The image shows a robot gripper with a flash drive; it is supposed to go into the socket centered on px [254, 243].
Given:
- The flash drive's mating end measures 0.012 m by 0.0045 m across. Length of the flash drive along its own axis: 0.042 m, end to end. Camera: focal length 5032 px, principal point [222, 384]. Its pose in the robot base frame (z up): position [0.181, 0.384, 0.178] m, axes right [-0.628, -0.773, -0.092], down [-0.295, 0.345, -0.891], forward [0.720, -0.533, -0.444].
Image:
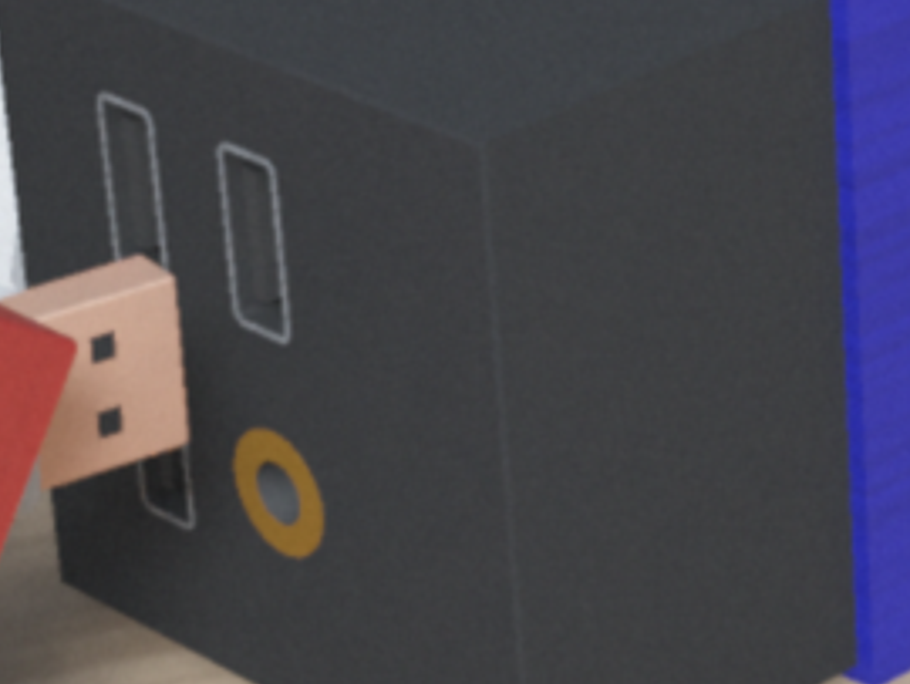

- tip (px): [166, 348]
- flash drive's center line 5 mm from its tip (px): [99, 370]
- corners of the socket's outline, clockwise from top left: [221, 146], [270, 167], [286, 339], [238, 317]
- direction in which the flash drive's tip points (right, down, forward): [0.86, -0.28, 0.43]
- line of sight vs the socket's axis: 57°

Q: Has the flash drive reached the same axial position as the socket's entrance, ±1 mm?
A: no
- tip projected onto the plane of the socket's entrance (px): [304, 288]

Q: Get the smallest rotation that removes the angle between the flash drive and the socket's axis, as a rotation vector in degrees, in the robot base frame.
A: [-1, 0, 9]

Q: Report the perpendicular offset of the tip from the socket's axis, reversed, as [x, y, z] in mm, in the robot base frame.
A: [5.0, 0.0, 1.8]

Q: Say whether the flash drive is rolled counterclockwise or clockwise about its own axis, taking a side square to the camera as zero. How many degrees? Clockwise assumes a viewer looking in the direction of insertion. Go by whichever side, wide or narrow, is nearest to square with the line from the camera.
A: clockwise, 28°

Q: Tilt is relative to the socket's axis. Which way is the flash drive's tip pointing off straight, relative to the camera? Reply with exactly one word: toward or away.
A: toward

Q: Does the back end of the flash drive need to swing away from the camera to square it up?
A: No

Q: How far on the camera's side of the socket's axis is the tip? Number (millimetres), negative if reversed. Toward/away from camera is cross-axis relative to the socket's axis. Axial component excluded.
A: +3.4

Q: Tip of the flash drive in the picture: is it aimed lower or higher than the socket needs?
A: lower

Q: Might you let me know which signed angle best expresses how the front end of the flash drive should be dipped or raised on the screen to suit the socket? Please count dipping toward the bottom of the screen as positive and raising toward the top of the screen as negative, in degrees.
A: -5°

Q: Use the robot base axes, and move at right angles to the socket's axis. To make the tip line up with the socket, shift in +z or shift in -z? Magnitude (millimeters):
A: +z, 1.8 mm
